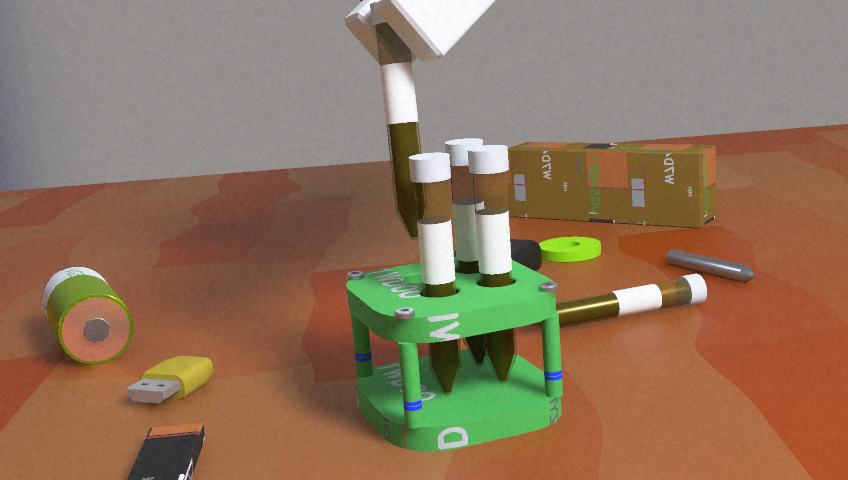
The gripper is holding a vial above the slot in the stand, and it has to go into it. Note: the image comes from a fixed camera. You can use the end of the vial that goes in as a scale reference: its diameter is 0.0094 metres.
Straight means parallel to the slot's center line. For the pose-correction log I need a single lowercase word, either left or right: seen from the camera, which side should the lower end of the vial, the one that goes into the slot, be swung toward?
left
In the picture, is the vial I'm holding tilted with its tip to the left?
No
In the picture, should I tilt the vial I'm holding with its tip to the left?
Yes
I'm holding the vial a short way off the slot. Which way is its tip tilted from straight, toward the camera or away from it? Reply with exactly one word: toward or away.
toward
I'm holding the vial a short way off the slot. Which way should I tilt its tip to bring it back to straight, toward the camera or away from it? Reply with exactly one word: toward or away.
away
